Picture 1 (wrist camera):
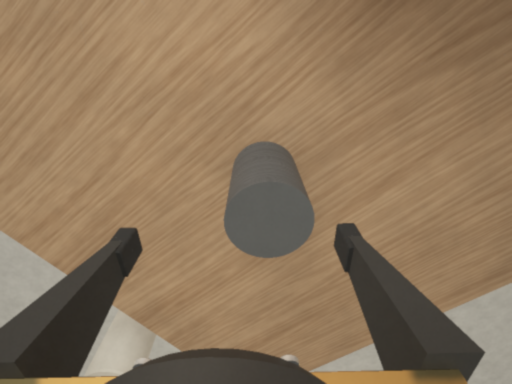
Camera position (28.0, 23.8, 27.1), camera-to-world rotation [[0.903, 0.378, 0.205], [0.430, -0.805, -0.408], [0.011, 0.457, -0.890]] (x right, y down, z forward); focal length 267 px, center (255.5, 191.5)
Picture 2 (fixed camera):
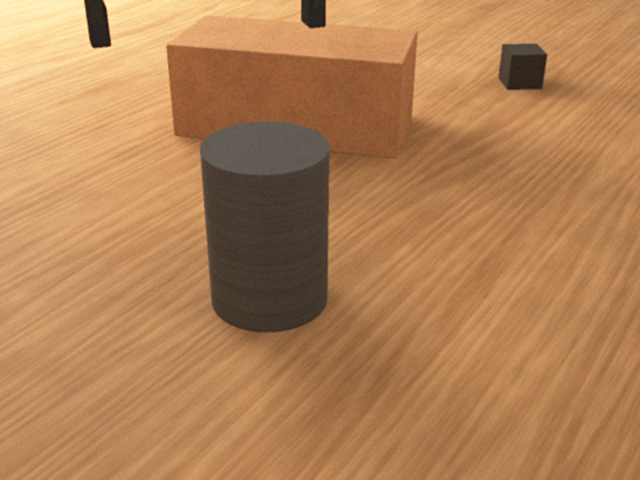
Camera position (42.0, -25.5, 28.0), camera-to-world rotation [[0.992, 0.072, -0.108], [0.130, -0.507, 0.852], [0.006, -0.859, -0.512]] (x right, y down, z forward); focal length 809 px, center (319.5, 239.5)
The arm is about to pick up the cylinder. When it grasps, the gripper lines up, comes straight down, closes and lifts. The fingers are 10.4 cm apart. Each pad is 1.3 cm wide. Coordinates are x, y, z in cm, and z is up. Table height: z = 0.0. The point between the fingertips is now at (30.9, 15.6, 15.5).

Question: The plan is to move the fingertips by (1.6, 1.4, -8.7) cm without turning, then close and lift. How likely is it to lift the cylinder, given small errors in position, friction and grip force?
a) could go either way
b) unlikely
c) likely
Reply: b
